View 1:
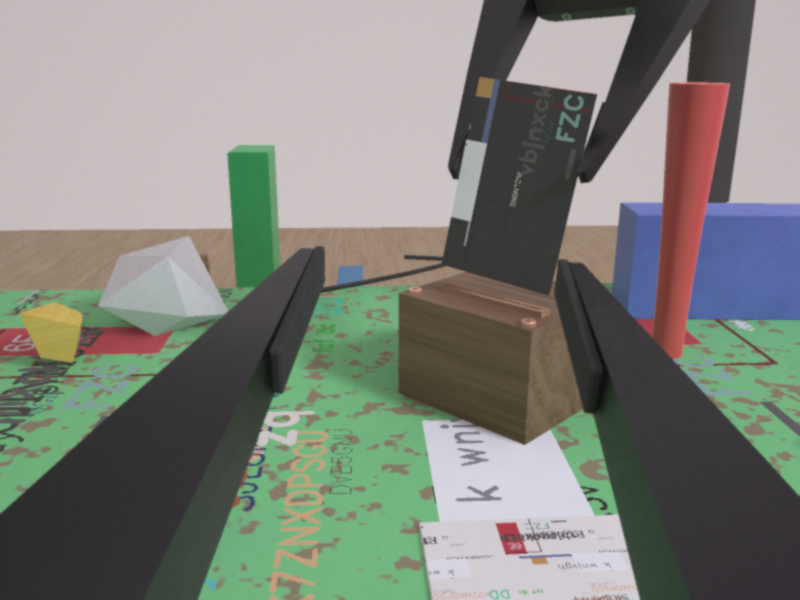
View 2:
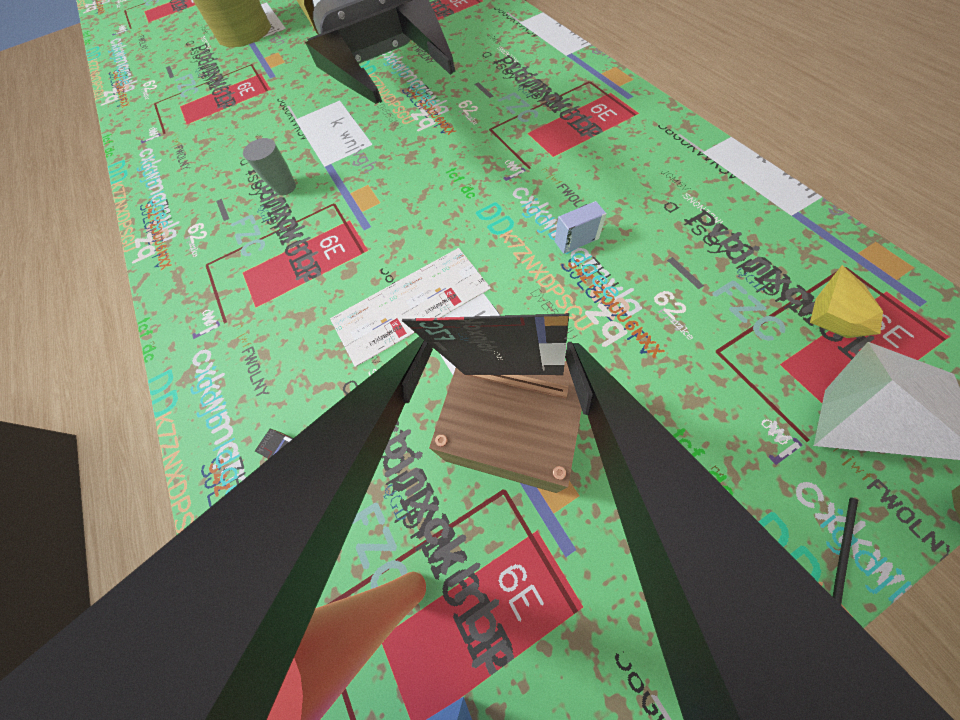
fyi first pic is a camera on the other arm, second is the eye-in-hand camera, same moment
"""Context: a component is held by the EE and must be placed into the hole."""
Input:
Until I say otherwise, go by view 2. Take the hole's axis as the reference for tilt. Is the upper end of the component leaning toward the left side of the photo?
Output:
Yes

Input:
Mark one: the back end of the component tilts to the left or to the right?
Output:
left

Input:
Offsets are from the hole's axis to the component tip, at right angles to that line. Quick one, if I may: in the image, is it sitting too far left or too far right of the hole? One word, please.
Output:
left

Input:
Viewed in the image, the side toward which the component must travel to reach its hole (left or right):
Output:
Right

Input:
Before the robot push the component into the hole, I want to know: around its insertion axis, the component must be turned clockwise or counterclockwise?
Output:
Clockwise

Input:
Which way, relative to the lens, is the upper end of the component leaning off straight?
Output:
Toward the lens

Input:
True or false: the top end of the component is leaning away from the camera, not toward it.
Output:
False
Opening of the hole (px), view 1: (489, 296)
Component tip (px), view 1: (493, 279)
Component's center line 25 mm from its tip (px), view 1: (505, 225)
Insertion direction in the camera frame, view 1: [0.00, 0.95, 0.31]
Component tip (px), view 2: (512, 374)
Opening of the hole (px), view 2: (514, 379)
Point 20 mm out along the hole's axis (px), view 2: (515, 365)
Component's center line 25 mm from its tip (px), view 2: (506, 363)
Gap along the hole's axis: 8.0 mm
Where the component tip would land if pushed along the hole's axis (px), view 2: (512, 379)
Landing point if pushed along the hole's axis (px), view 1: (492, 296)
